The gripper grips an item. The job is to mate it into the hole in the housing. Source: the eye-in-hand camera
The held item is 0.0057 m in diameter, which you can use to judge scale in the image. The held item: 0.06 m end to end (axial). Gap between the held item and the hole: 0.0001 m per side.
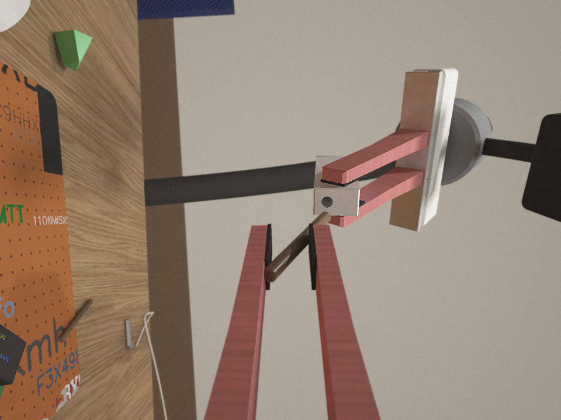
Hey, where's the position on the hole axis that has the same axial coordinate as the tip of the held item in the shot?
(327, 208)

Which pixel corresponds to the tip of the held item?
(326, 216)

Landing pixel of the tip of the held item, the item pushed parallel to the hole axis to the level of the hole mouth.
(325, 209)

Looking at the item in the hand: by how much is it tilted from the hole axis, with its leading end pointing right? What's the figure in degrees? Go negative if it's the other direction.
+20

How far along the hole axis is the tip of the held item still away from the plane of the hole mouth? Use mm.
9.2 mm

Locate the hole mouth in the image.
(327, 202)

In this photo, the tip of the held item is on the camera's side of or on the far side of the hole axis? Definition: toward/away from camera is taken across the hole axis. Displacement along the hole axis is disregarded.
Far side

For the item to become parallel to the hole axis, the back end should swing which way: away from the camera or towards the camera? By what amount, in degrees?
Away, 1°

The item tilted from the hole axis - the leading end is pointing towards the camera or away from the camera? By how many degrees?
Away, 1°

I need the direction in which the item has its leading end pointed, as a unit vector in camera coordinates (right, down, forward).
[0.45, -0.34, 0.83]
